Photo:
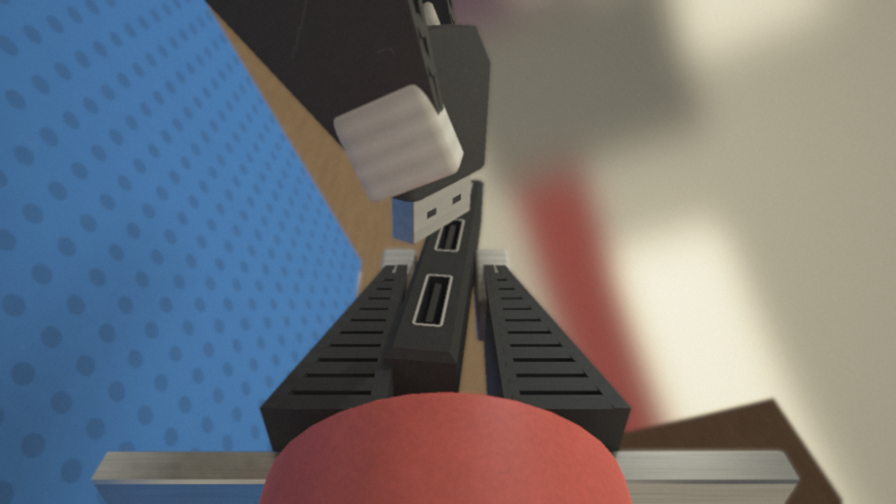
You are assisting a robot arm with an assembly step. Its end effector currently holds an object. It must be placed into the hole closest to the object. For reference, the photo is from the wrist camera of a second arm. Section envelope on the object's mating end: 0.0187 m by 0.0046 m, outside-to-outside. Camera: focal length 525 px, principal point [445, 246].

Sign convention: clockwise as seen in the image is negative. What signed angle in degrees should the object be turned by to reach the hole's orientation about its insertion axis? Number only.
26

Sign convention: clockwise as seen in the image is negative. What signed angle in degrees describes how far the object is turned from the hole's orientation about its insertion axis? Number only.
-26

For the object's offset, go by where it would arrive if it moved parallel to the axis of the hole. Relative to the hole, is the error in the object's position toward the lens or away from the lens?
Toward the lens

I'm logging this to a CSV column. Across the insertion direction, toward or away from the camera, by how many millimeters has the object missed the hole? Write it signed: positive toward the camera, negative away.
5.2

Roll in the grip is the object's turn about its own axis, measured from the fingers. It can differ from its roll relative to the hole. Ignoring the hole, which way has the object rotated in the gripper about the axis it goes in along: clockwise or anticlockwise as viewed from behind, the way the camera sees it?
clockwise
